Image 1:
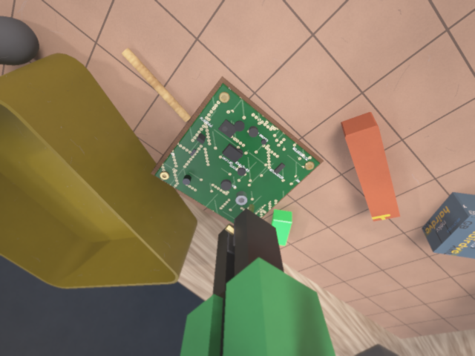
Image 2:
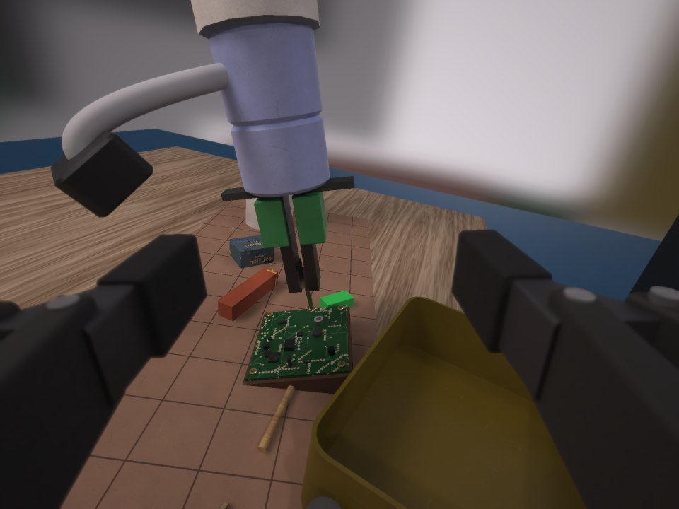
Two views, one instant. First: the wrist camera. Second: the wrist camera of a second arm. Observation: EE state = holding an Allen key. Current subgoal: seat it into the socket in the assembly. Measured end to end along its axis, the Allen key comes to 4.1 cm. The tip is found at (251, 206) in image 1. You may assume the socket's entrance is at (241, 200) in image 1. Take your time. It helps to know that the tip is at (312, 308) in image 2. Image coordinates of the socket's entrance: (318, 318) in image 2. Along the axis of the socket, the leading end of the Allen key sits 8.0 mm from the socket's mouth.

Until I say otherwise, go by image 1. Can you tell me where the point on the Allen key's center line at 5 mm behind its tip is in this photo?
(251, 209)
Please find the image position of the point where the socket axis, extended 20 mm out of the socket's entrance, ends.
(241, 218)
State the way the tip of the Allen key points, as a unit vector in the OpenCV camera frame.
[0.11, -0.37, 0.92]
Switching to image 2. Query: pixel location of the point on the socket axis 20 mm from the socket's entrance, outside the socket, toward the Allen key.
(315, 300)
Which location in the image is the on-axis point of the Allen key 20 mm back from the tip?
(308, 292)
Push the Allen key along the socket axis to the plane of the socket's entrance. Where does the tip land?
(313, 315)
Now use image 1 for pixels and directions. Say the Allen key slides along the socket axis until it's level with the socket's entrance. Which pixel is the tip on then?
(251, 199)
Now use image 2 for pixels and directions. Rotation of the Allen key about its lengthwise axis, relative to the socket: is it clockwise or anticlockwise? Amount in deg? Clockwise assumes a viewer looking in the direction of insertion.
Hard to tell from this view: somewhere between 43° clockwise and 5° anticlockwise. A closer look or another angle would help.
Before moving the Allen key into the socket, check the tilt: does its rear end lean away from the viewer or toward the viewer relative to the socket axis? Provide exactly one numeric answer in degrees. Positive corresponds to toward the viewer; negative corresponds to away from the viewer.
10
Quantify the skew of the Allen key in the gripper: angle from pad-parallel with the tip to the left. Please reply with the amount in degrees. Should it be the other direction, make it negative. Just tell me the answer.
-2
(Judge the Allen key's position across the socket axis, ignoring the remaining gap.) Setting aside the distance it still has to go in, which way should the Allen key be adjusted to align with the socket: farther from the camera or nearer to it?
Nearer
